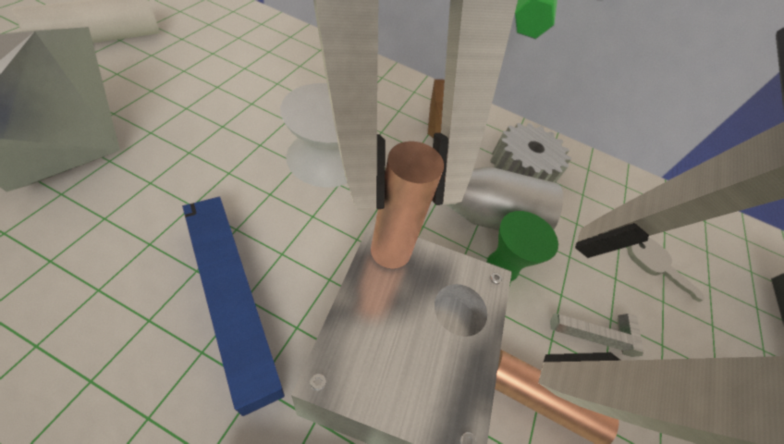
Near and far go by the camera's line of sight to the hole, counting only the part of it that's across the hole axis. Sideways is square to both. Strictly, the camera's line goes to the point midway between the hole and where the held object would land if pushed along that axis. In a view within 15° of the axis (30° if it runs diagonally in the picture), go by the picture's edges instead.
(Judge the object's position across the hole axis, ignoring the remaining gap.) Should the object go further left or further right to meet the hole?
right

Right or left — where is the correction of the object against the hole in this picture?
Right

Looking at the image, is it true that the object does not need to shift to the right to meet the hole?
No

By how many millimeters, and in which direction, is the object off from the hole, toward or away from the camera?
6.6 mm away from the camera

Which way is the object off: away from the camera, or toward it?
away

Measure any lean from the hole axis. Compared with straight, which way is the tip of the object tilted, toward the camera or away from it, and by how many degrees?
Away from the camera, 2°

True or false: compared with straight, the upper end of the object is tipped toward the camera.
True
